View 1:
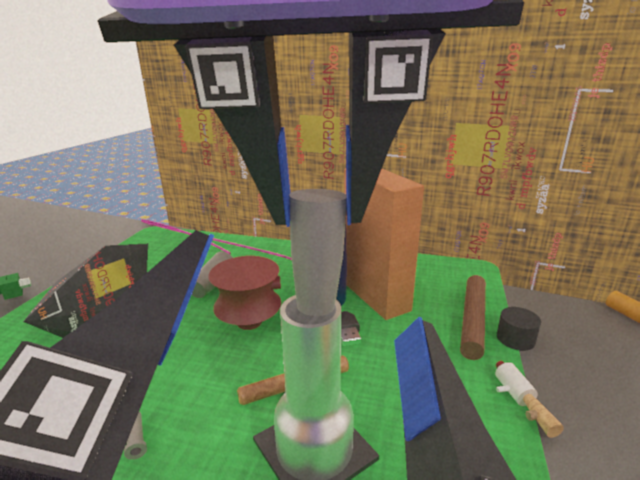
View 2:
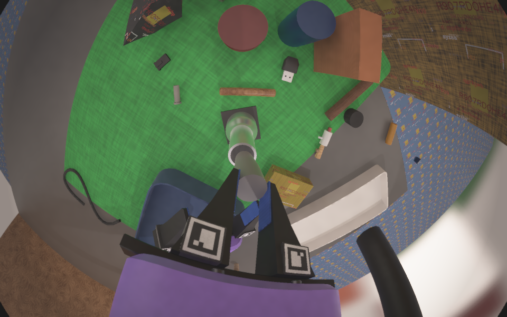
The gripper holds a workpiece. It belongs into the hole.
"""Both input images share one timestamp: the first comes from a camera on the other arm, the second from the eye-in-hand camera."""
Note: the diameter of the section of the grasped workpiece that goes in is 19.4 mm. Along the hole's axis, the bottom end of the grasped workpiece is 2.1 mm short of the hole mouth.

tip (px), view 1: [315, 306]
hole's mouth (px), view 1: [310, 309]
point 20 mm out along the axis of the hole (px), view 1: [309, 264]
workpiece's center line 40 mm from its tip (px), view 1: [318, 207]
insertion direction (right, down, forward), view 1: [0.01, 0.90, 0.43]
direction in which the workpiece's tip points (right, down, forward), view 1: [-0.02, 0.94, 0.33]
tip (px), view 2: [243, 159]
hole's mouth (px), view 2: [242, 155]
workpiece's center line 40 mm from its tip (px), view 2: [250, 184]
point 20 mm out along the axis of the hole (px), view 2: [242, 168]
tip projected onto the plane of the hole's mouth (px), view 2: [243, 157]
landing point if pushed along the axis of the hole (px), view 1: [315, 310]

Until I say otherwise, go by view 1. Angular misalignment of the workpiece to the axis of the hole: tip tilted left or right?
left

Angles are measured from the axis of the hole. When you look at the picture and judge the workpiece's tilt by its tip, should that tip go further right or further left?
The tip should go further right.

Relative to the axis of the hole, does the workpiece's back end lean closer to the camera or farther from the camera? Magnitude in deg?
farther, 5.8°

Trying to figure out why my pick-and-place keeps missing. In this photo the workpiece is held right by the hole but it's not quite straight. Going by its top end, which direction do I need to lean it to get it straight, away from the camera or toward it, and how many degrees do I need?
Toward the camera, 5.8°

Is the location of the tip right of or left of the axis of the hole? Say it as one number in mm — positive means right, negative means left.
2.0
